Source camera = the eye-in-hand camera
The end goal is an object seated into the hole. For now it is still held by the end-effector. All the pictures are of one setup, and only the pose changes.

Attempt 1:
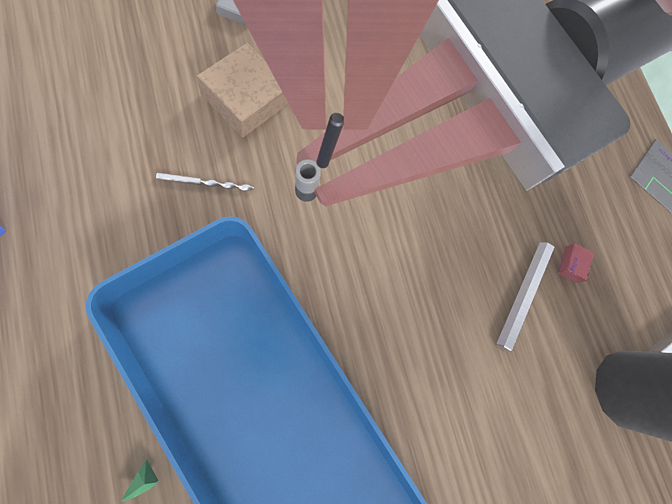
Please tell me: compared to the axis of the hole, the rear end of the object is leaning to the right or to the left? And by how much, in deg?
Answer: Right, 5°

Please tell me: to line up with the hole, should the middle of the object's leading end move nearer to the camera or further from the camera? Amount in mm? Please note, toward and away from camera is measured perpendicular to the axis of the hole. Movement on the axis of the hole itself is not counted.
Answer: Further, 2.3 mm

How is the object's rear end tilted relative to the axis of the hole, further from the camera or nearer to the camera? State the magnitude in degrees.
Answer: Further, 4°

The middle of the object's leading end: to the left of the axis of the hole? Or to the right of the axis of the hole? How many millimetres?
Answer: Right, 5.1 mm

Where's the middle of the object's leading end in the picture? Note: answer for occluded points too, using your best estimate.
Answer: [322, 163]

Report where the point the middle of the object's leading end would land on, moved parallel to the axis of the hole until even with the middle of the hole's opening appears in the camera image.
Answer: [320, 177]

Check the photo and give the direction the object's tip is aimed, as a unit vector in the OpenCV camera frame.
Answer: [-0.19, 0.27, 0.94]

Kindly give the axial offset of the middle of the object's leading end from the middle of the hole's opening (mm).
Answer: 13.6 mm

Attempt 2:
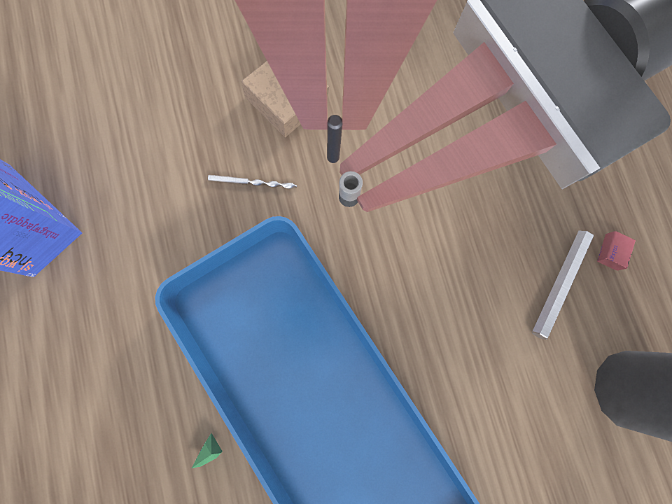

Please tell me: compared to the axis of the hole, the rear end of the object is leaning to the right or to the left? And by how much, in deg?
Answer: Right, 1°

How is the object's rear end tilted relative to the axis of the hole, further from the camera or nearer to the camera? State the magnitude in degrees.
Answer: Further, 1°

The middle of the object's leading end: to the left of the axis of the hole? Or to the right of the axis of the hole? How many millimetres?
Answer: Left, 7.7 mm

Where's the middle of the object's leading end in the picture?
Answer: [333, 157]

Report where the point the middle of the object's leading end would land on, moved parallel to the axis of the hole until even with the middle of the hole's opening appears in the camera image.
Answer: [333, 181]

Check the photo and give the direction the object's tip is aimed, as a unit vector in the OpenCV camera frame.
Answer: [-0.03, 0.16, 0.99]

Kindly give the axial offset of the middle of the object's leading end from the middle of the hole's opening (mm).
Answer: 27.2 mm

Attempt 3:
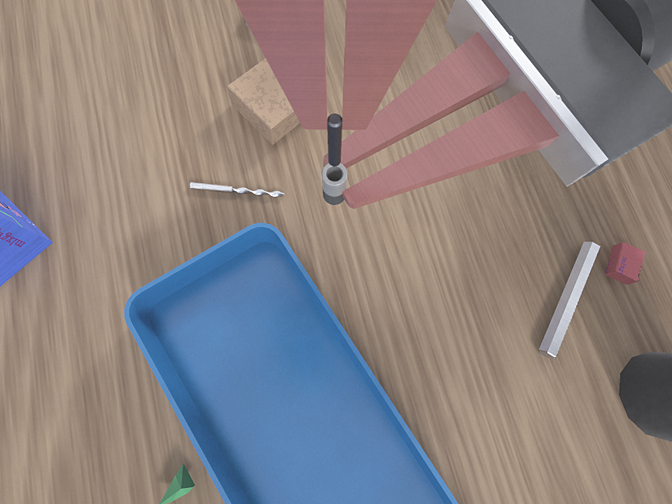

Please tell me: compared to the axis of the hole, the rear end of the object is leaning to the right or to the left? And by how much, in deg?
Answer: 0°

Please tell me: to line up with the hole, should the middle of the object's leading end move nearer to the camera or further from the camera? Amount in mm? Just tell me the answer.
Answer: 0.0 mm

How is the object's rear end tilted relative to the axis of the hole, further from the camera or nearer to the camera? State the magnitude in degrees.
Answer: 0°

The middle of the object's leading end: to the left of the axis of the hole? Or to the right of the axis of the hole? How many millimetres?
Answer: 0.0 mm

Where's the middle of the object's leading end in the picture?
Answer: [334, 161]

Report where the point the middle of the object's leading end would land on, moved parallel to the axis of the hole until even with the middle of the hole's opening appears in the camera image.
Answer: [334, 173]

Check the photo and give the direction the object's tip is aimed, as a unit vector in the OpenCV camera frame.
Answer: [-0.01, 0.23, 0.97]

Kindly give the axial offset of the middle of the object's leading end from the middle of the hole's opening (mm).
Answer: 10.8 mm

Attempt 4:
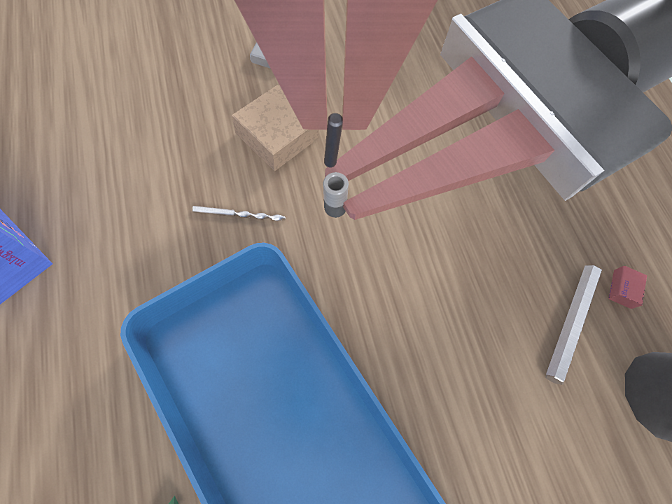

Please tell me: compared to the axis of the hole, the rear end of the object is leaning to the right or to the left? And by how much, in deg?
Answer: Right, 4°

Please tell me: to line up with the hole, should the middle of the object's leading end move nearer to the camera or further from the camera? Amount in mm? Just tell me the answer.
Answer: Nearer, 0.6 mm

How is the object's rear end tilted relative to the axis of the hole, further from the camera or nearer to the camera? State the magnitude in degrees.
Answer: Nearer, 5°

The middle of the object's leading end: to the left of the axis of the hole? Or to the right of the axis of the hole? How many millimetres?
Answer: Left, 2.2 mm

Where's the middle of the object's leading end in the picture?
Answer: [330, 162]

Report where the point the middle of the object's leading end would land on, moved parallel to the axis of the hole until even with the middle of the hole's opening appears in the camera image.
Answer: [330, 181]

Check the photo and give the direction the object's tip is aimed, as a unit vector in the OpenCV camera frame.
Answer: [-0.07, 0.25, 0.97]

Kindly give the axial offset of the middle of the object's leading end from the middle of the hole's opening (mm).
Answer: 14.3 mm

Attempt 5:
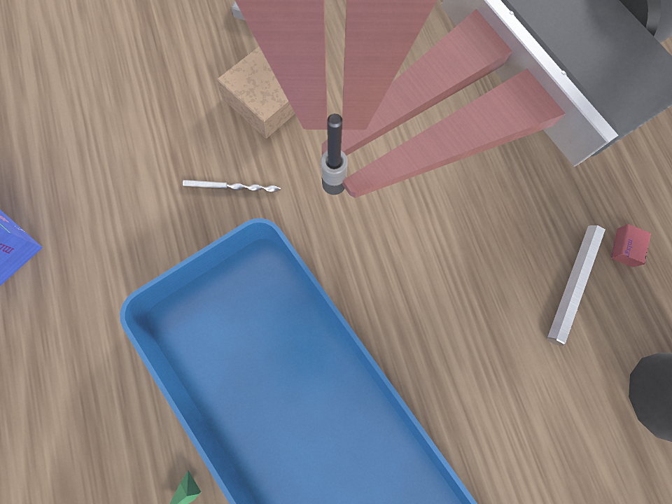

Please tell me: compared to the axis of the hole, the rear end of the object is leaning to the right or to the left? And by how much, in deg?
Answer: 0°

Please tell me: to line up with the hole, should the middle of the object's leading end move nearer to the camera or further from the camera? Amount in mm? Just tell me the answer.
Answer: Further, 1.4 mm

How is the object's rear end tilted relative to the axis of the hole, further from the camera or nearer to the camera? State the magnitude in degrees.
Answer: 0°

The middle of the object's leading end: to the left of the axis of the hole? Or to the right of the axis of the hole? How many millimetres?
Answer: 0.0 mm

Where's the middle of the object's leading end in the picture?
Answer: [334, 161]

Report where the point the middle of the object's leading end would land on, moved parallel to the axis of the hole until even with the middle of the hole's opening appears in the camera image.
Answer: [334, 164]

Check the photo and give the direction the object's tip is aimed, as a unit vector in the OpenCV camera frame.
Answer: [-0.01, 0.22, 0.97]

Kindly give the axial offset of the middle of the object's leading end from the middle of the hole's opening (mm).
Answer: 2.7 mm

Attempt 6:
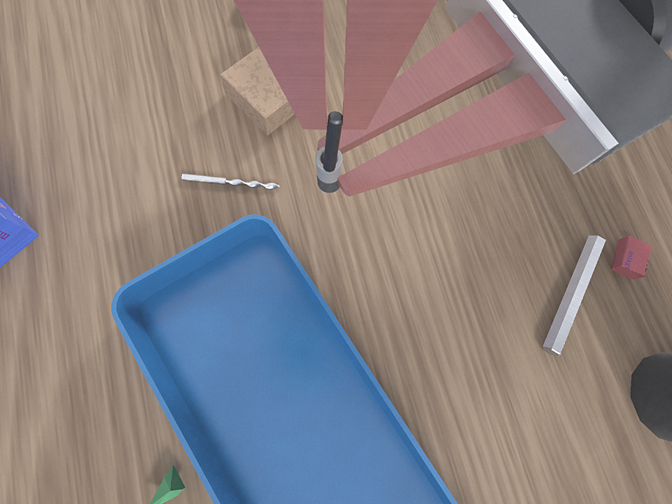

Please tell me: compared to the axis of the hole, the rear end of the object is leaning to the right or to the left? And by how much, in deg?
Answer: Right, 5°

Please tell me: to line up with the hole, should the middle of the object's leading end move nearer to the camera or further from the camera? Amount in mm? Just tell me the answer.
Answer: Further, 4.6 mm

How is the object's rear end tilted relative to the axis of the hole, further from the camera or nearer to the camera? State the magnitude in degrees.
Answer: Further, 7°

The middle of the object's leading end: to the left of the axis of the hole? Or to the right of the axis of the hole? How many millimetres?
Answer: 0.0 mm

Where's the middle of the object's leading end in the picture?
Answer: [329, 167]

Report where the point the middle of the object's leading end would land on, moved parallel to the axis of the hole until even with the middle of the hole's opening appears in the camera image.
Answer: [329, 169]

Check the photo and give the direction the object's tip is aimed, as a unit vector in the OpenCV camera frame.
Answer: [-0.09, 0.34, 0.94]

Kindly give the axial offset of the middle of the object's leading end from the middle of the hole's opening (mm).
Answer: 1.7 mm

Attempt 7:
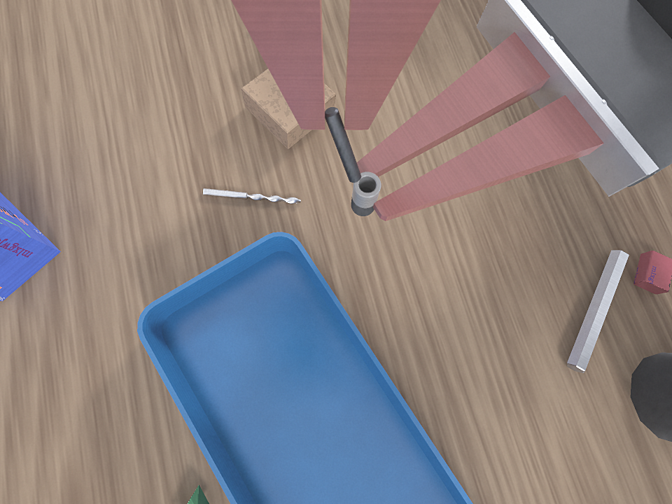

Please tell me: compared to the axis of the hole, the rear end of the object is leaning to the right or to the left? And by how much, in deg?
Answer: Left, 22°

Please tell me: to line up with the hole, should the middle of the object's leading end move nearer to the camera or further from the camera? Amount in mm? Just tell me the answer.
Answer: Further, 1.2 mm

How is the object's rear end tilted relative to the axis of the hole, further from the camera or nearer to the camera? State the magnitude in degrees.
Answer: Further, 22°

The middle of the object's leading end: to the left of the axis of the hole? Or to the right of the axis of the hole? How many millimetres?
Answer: Left, 4.5 mm

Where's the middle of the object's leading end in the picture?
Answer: [355, 179]

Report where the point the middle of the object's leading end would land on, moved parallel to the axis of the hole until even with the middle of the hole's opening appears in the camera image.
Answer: [354, 185]

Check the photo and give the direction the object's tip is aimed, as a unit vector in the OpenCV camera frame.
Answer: [0.30, 0.59, 0.75]

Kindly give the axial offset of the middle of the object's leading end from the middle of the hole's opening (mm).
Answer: 5.7 mm

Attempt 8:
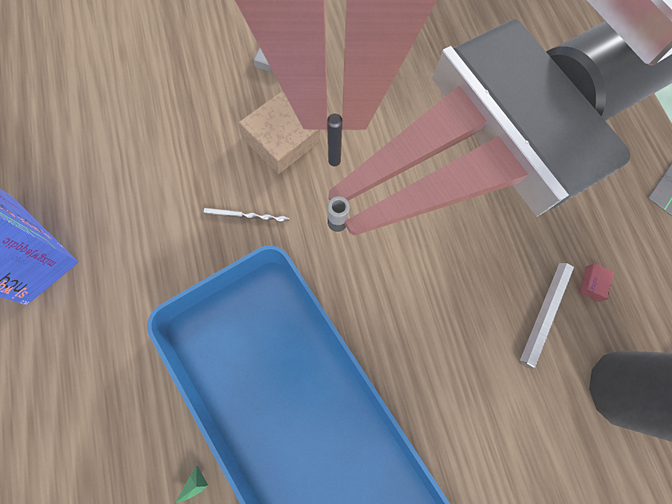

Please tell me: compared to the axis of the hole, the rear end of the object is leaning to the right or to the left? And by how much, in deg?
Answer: Left, 1°

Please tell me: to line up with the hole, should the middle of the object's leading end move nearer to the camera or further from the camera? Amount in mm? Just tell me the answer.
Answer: Nearer, 0.8 mm

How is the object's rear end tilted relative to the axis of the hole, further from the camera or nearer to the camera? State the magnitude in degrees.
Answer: Nearer, 3°

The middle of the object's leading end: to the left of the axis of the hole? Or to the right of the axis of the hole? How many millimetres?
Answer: Left, 2.8 mm

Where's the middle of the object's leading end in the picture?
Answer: [334, 161]

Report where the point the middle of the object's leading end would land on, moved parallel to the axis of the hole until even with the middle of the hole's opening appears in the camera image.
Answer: [332, 204]

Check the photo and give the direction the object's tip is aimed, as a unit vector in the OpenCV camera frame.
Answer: [-0.01, 0.23, 0.97]

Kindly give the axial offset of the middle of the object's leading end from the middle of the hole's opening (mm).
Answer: 41.6 mm
